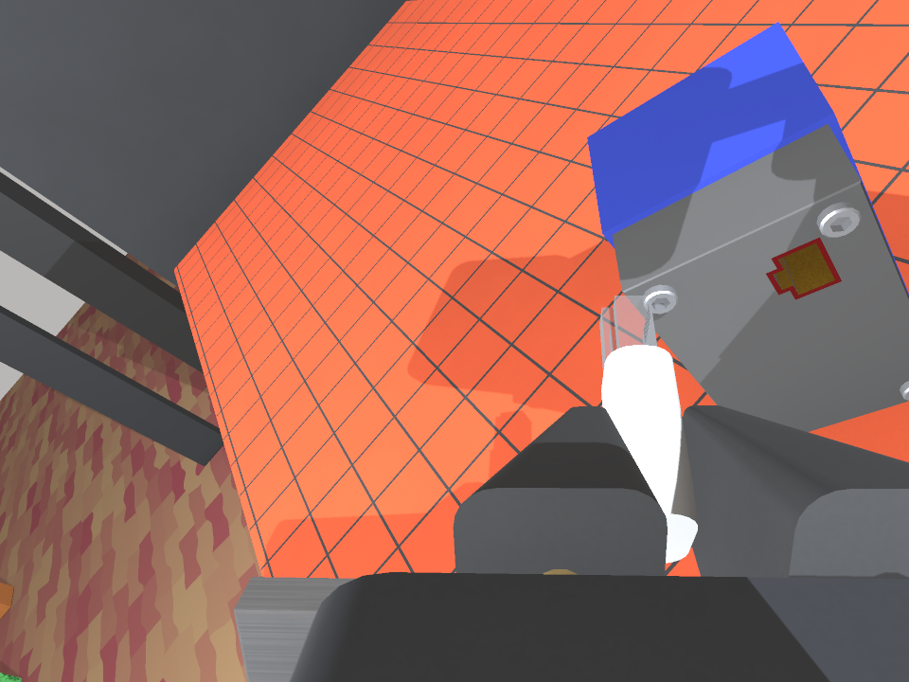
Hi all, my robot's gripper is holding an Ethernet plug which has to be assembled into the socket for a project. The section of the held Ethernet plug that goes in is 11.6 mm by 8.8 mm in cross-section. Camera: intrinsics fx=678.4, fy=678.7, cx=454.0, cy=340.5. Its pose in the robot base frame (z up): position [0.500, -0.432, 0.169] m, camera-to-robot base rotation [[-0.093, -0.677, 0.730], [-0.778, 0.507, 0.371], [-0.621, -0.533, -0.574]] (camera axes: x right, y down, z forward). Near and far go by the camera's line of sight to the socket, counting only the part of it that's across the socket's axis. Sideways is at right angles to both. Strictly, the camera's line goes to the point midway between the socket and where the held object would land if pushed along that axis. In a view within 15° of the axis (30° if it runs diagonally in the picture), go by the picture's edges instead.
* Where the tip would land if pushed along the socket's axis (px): (625, 294)

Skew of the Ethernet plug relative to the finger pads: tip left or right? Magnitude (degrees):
Right, 2 deg

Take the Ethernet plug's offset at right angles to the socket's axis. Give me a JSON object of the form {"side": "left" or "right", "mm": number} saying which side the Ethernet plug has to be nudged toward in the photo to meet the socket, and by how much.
{"side": "right", "mm": 34}

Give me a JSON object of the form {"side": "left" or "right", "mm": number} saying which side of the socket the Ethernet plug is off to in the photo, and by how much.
{"side": "left", "mm": 34}
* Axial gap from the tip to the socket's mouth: 6 mm

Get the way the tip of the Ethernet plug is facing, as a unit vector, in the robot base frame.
[0.98, -0.20, -0.03]

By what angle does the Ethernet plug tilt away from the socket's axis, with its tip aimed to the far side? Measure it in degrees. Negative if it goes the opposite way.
1
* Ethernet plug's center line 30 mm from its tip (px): (643, 443)

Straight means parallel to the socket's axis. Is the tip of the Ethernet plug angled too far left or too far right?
Too far right

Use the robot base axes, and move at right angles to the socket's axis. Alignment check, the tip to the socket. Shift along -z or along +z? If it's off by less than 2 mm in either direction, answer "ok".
-z
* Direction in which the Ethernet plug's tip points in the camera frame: [0.09, -0.75, 0.66]

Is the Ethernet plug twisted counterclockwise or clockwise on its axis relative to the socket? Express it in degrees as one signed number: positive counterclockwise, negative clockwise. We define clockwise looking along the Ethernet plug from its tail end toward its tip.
-34

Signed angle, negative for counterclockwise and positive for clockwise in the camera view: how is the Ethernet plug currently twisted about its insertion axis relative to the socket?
34°
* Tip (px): (628, 315)

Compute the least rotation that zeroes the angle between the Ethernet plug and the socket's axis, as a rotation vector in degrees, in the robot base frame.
[0, -2, 2]
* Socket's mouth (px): (807, 269)
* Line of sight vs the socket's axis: 48 deg
